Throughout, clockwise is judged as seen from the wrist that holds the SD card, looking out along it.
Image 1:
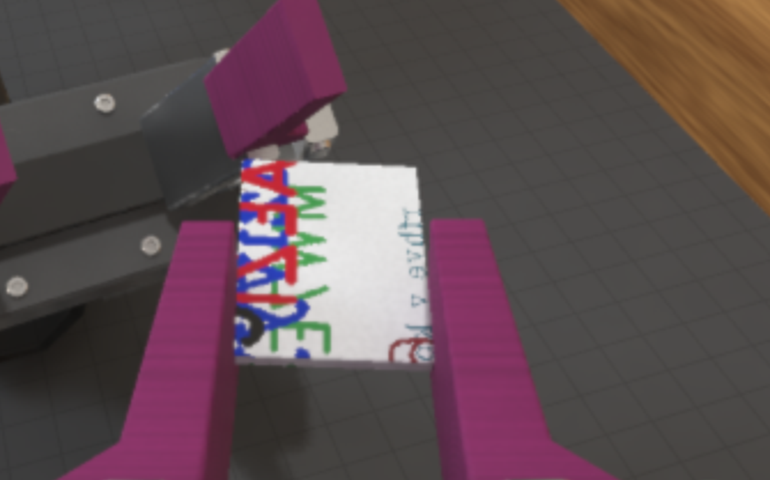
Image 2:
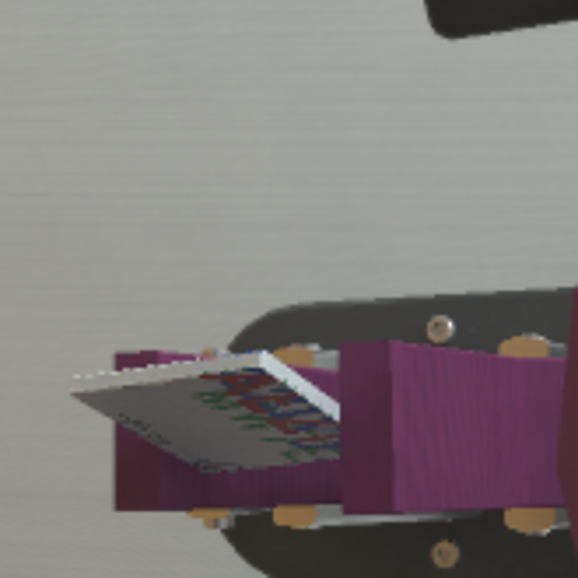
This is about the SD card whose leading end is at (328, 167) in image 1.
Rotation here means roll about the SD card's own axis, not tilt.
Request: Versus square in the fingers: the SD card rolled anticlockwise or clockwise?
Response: Clockwise
